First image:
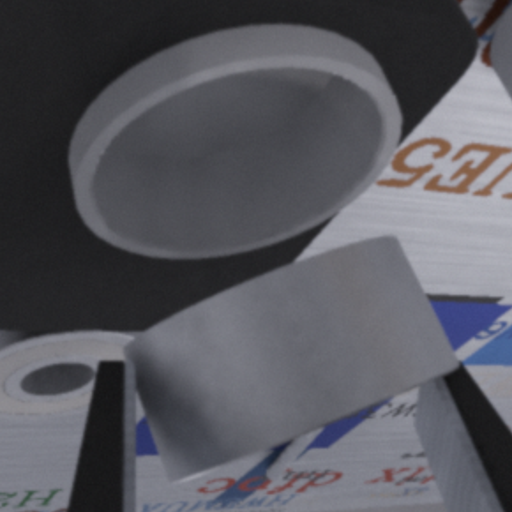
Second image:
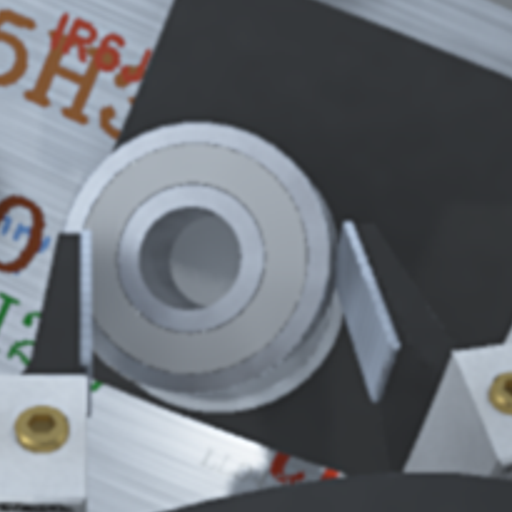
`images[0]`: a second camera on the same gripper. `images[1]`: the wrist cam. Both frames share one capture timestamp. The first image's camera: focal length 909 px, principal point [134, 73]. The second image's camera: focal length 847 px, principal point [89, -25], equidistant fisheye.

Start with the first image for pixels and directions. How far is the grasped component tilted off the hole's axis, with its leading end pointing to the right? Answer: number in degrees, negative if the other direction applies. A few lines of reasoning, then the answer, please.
Leading end at [260, 297]
10 mm back along its center line: [287, 361]
If it were straight, that would be at [278, 359]
The difference has a component of 7.5 px to the right
At about 6.9 px/mm, that's 7.5 / 6.9 = 1.1 mm
Its back end leans asin(1.1 / 10) = 6° that way, so its leading end points to the left
Answer: -6
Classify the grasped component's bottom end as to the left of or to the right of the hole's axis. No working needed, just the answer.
Left
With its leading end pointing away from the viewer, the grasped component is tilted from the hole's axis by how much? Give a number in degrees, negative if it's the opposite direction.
-19
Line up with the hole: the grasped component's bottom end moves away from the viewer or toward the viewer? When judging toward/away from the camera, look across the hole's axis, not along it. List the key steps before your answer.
The first image: leading end at [260, 297], hole at [239, 170]
The second image: leading end at [215, 261], hole at [218, 300]
Let g be the gap along the axis, d the offset away from the first image's camera, and s the offset to the right in the first image
s ≈ -2.7 mm
In the first image it looks 19.0 mm out along the axis: 0.84 g + 0.54 d + 0.01 s = 19.0
In the second image it looks -7.1 mm out along the axis: 0.32 g - 0.9 d + 0.31 s = -7.1
Solving: g = 14.8 mm, d = 12.2 mm
Answer: Toward
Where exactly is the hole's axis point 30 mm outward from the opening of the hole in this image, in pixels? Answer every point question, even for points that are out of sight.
[299, 356]
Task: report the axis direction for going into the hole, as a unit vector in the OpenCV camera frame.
[-0.18, -0.74, 0.65]
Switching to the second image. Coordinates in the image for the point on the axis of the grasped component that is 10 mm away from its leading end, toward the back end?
[202, 259]
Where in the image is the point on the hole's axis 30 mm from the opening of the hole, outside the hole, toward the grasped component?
[211, 355]
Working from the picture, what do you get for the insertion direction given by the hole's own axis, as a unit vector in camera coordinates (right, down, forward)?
[0.18, 0.06, 0.98]
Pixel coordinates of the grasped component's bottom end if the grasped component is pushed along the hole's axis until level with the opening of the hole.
[218, 241]
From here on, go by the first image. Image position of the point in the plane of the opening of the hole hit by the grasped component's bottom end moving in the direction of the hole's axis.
[235, 214]
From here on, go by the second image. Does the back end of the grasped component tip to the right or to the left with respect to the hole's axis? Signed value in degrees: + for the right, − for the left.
-12
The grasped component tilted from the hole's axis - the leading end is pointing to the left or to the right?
Right
